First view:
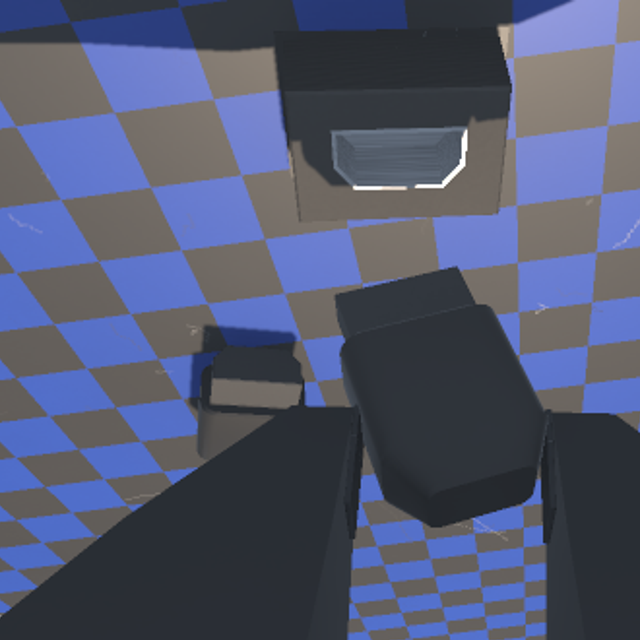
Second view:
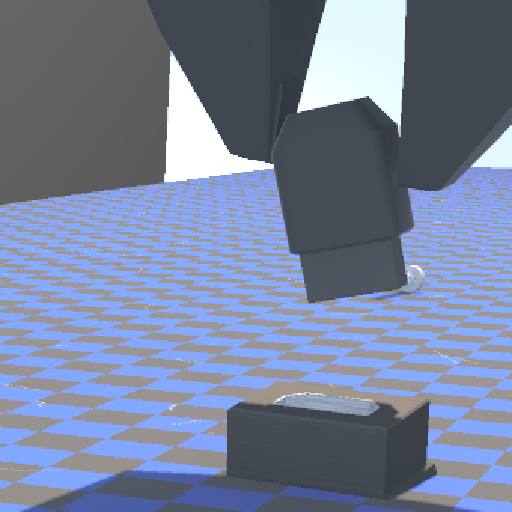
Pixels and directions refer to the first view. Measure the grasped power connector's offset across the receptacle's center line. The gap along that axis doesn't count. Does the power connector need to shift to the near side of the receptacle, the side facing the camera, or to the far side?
near
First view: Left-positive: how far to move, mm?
-2.6 mm
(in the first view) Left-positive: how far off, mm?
2.6 mm
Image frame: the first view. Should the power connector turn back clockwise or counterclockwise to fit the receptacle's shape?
clockwise
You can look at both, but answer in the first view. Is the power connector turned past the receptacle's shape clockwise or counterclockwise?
counterclockwise
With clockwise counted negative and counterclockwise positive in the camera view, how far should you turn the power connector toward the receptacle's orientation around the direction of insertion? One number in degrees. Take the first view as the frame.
-1.6°
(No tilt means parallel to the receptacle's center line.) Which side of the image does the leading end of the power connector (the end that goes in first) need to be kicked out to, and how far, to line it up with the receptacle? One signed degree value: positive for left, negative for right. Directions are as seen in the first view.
-13.0°
